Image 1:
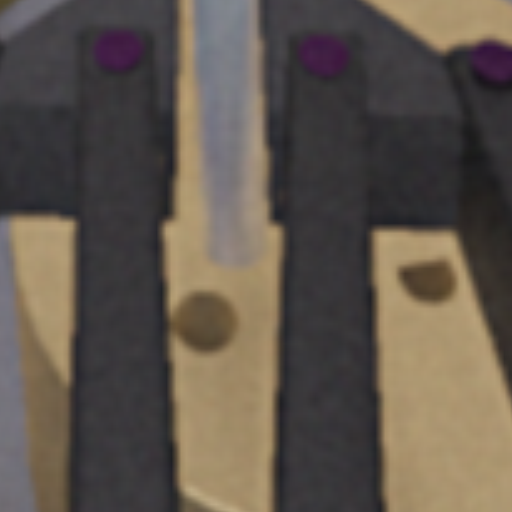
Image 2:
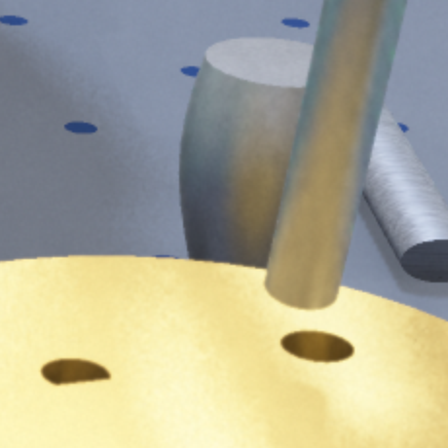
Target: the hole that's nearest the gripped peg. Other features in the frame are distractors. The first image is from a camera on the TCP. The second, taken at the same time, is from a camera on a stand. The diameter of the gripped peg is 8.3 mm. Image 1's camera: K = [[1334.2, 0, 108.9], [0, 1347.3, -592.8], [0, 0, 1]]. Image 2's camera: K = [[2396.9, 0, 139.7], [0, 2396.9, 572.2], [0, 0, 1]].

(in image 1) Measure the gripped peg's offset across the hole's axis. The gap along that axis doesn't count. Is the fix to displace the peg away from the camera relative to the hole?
No
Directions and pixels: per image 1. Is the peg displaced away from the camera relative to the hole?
Yes
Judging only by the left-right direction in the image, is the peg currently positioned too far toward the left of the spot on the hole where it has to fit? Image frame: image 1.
No
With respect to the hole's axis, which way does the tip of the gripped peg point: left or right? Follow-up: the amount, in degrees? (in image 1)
1.1° right
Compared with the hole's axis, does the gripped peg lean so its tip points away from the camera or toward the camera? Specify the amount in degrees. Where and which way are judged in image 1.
10.2° toward
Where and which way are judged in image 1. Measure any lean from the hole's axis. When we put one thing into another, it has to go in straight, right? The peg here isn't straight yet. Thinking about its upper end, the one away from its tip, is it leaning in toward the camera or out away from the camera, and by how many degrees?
Out away from the camera, 10.2 degrees.
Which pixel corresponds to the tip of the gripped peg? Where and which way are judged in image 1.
(234, 244)
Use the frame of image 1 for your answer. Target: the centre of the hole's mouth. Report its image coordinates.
(205, 321)
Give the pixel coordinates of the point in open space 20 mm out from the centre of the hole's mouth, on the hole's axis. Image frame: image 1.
(201, 197)
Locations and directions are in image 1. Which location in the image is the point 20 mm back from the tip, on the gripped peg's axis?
(228, 97)
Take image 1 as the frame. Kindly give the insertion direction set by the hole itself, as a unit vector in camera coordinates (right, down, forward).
[0.04, 0.95, 0.30]
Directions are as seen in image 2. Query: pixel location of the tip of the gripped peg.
(301, 288)
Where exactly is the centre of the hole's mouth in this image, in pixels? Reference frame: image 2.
(317, 346)
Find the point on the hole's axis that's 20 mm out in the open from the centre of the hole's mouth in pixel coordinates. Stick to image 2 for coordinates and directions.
(341, 180)
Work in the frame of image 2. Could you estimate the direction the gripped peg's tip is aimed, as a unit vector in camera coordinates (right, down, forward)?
[-0.14, 0.75, 0.64]
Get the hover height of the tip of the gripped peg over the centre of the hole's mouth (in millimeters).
9
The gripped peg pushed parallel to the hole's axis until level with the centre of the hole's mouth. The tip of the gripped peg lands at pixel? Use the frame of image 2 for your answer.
(291, 359)
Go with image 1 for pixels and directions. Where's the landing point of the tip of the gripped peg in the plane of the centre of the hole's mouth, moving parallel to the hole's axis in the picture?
(235, 296)
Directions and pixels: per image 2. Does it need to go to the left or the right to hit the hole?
right
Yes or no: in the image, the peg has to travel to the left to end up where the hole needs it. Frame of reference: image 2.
No
